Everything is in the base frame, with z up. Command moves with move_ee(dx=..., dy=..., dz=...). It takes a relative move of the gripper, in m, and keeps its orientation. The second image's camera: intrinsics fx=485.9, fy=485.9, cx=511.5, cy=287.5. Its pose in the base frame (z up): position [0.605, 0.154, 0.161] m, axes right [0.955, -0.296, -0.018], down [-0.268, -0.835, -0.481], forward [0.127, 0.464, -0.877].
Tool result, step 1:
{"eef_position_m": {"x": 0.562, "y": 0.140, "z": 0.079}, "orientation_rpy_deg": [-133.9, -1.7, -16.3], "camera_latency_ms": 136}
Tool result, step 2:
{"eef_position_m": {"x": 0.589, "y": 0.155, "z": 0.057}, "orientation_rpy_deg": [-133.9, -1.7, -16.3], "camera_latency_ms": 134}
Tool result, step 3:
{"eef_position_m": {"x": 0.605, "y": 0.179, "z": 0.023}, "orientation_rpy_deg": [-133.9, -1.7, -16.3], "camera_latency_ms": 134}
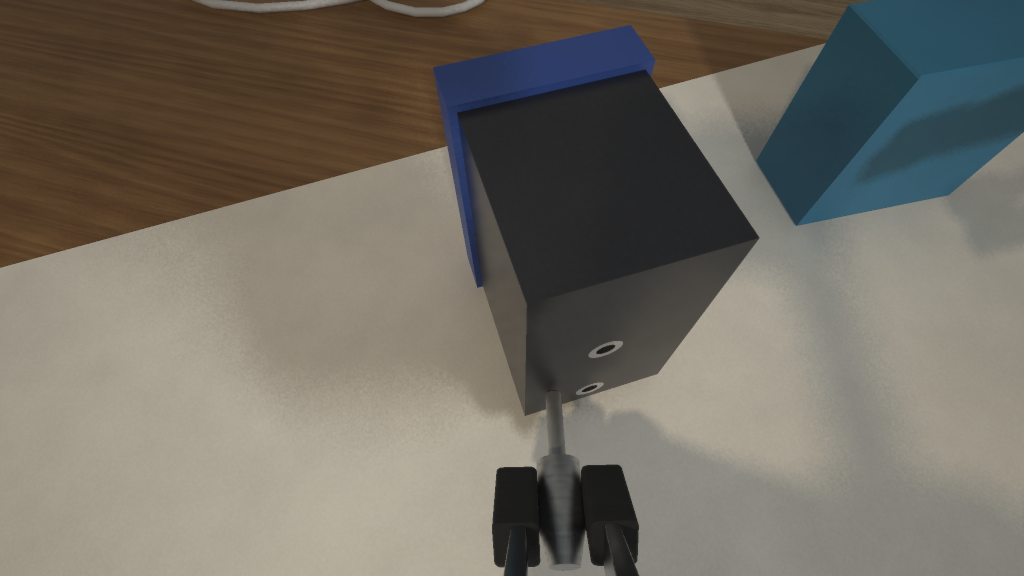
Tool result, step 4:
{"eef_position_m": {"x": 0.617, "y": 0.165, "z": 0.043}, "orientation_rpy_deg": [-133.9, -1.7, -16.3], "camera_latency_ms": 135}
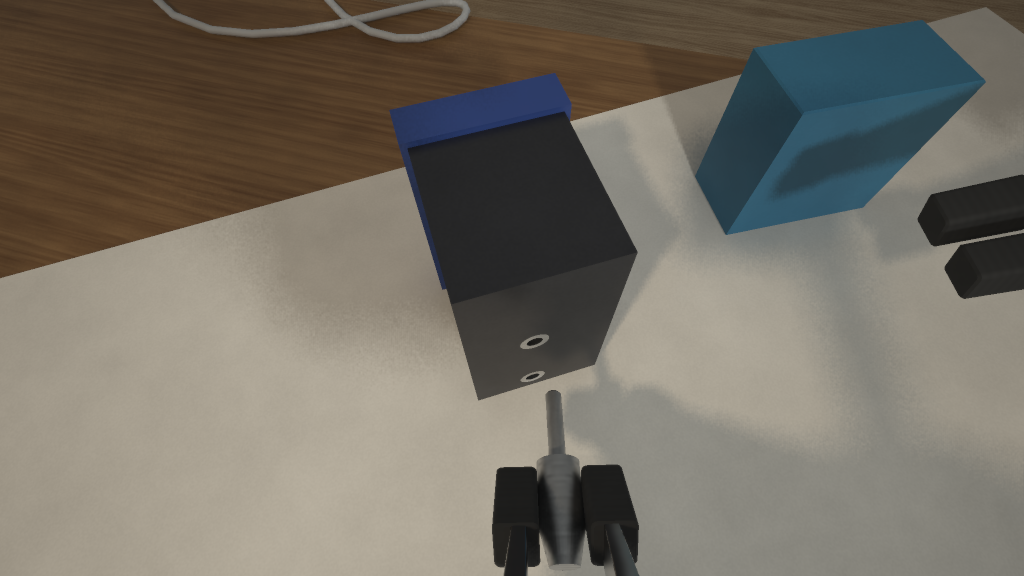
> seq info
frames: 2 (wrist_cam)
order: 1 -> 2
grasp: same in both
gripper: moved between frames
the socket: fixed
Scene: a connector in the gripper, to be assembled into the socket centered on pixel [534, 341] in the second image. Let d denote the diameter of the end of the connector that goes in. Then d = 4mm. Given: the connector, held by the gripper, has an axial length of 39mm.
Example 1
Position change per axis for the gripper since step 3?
{"x": 0.012, "y": -0.014, "z": 0.020}
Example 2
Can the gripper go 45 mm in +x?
move_ee(dx=0.045, dy=0.000, dz=0.000)
